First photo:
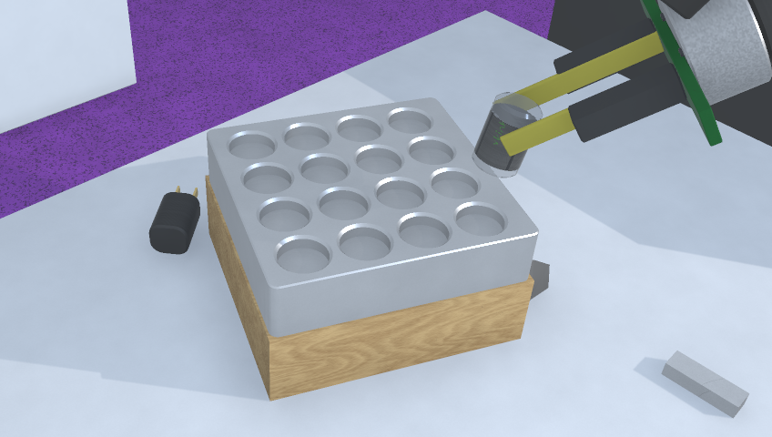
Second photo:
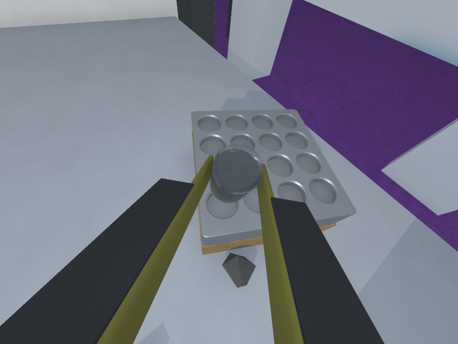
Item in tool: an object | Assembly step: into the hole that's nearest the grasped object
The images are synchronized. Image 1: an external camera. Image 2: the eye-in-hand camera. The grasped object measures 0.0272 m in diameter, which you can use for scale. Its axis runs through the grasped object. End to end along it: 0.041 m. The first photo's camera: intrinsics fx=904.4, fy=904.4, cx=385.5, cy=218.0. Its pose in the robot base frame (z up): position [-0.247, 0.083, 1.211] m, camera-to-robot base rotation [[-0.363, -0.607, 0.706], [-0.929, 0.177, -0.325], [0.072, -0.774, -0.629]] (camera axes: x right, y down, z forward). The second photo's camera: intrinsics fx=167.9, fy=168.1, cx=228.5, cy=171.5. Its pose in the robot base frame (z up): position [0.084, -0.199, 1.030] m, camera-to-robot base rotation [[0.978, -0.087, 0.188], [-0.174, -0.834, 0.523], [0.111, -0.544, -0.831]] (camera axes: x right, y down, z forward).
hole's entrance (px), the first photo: (480, 218)
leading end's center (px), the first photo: (493, 166)
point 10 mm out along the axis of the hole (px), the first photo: (483, 205)
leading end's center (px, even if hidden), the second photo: (228, 185)
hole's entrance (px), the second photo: (222, 202)
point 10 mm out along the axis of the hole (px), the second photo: (223, 197)
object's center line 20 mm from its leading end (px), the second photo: (232, 177)
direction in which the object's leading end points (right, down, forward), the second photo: [-0.15, 0.33, 0.93]
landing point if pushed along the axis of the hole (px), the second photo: (223, 204)
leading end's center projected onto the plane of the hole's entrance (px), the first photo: (484, 217)
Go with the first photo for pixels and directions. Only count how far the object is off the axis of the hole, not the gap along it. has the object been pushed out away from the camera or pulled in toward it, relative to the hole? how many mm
pushed out away from the camera, 2 mm
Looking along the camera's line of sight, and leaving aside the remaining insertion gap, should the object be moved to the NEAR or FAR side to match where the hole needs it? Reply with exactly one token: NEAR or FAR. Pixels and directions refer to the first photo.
NEAR
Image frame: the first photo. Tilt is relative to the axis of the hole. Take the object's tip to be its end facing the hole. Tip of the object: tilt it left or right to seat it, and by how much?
Right by 11.5°
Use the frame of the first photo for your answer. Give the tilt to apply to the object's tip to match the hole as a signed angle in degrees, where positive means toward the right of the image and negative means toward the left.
+11.5°
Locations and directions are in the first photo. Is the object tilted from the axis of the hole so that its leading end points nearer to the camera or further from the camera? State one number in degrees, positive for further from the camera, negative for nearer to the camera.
-7.7
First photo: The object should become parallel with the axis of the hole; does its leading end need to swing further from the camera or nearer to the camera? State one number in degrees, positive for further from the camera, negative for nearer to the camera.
7.7
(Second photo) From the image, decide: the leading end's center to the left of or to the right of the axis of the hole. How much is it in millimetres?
1 mm right
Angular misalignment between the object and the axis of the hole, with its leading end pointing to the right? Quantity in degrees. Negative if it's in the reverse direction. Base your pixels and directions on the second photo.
-4.9
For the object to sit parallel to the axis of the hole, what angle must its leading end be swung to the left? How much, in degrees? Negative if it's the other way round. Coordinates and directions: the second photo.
-4.9
